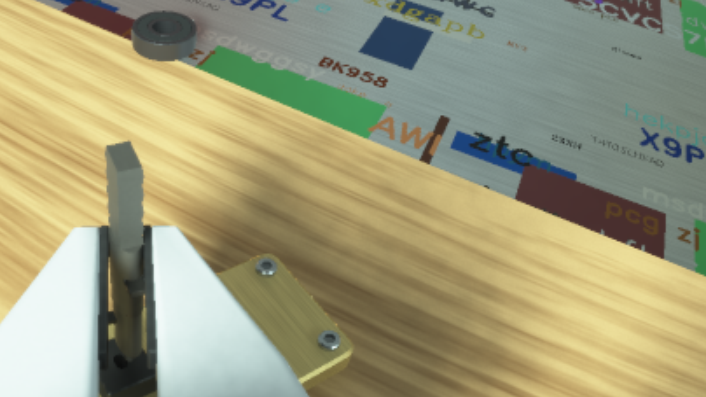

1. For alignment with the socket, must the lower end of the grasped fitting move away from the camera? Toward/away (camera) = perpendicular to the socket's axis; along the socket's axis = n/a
No

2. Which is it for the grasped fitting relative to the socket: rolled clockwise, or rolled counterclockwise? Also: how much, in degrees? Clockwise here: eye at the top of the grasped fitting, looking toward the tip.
Hard to tell from this view: probably between 17 degrees clockwise and 13 degrees counterclockwise. A closer look or another angle would help.

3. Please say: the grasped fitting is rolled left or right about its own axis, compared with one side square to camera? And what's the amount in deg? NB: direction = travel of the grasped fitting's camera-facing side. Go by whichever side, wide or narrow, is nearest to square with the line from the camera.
Can't tell exactly from this view: probably between 11 degrees right and 41 degrees right. A closer look or another angle would help.

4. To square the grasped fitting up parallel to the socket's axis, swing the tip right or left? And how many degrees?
0 degrees

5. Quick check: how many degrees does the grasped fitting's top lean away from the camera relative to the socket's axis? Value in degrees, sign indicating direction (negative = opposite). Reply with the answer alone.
0

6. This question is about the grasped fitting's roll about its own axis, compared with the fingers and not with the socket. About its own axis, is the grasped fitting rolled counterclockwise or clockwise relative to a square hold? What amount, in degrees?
Hard to tell from this view: probably between 8 degrees clockwise and 23 degrees counterclockwise. I'd look again from closer, or from another side.

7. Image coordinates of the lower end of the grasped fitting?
[128, 354]

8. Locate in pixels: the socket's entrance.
[120, 361]

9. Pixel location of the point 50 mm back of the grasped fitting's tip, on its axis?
[124, 194]

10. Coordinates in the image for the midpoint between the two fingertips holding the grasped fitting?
[125, 234]

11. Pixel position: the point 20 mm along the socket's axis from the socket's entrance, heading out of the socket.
[119, 308]

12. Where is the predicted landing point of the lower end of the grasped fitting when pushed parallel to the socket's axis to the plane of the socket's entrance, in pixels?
[129, 357]
